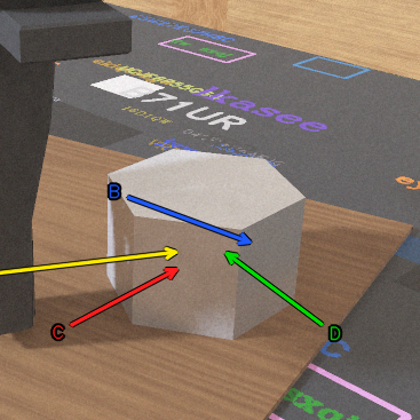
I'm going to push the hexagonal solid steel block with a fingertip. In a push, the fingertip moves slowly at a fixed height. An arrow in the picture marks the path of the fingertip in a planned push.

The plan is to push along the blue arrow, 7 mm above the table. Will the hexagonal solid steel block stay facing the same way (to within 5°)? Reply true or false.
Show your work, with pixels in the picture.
The push goes from [128, 197] to [249, 242].
In the picture, it goes mostly right.
The center of mass is at [201, 238]. Projected to the push's height, it's at [199, 264].
The push's line passes above the center of mass.
Pushing right, above the center of mass, turns it clockwise.
Answer: false
